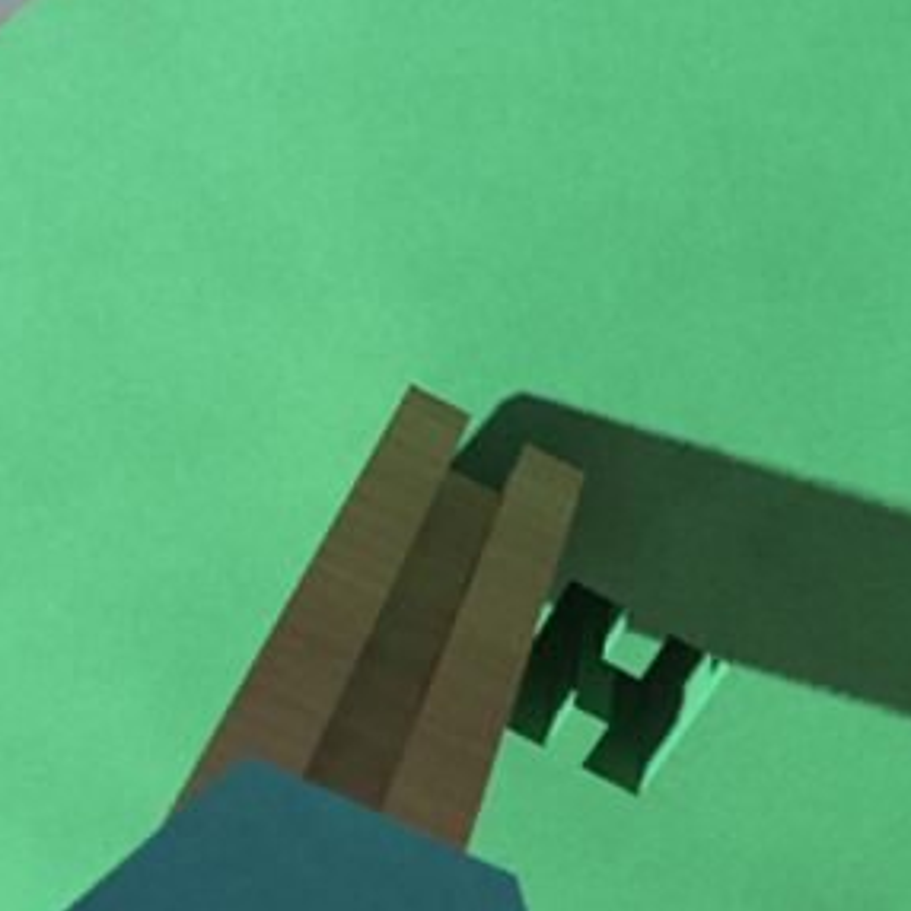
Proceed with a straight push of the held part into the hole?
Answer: No. Swing the held part's tail end 2.5° right and 7.4° toward the camera, pivoting on its tip. Twist it 2.9° clockwise, as seen from its tail end. Shift the held part 18 mm right and 18 mm away from the camera. Then guide it straight in.
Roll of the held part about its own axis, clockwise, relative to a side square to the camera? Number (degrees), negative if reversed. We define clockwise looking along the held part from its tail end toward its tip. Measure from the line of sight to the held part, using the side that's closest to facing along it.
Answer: +2.6
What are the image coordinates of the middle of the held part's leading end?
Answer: [464, 497]
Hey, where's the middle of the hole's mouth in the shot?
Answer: [605, 692]
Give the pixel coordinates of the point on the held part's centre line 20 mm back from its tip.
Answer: [415, 610]
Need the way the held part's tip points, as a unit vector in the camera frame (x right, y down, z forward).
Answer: [0.09, -0.61, 0.79]
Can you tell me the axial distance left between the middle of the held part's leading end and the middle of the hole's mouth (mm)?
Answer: 3 mm
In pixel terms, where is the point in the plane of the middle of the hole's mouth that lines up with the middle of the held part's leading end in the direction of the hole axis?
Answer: [468, 487]
